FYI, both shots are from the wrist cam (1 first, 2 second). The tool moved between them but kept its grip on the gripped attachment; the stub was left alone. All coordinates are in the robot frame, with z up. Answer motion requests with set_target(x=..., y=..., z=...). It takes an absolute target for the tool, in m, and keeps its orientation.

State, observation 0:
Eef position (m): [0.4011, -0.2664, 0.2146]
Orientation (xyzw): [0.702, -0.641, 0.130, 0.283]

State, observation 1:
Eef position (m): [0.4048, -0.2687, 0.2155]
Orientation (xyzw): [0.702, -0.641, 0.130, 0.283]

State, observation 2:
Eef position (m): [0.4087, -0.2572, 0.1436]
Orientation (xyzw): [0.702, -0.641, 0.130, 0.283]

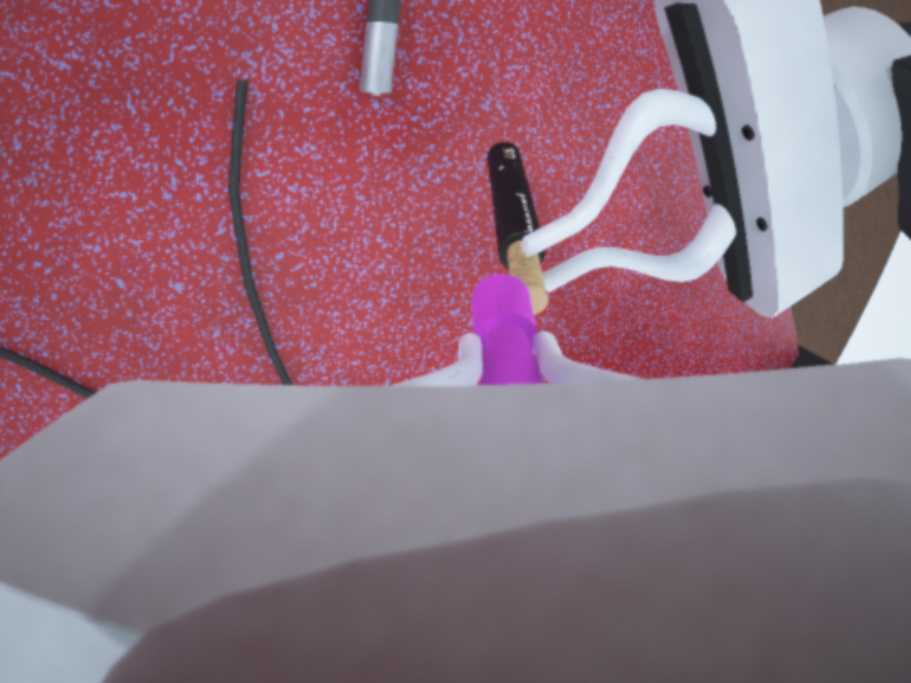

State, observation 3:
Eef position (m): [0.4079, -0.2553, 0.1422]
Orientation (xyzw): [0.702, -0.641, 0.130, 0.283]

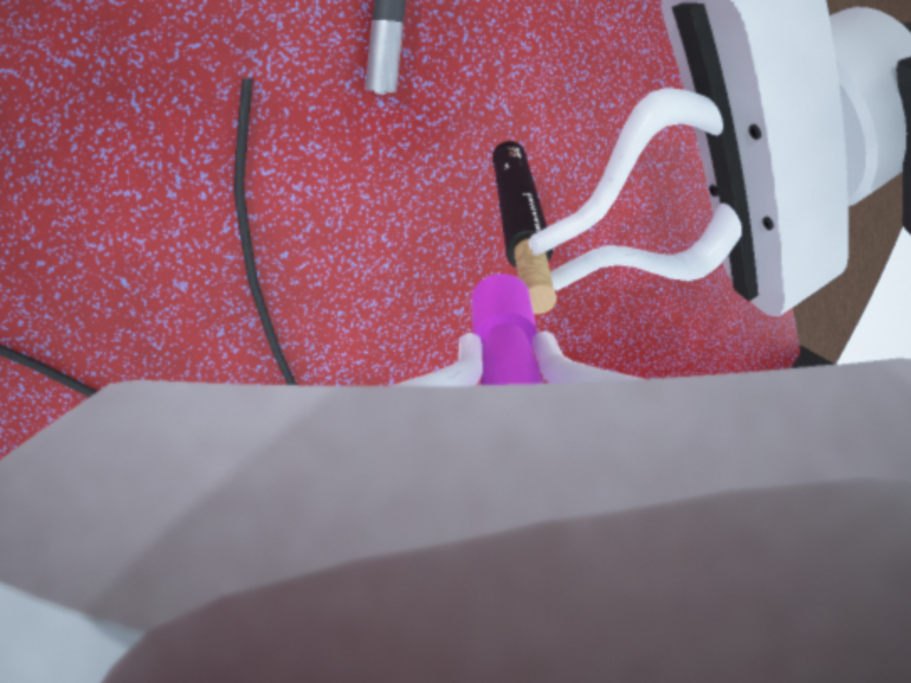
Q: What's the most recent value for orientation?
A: [0.702, -0.641, 0.130, 0.283]

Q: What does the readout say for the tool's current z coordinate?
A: 0.1422

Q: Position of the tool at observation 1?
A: [0.4048, -0.2687, 0.2155]
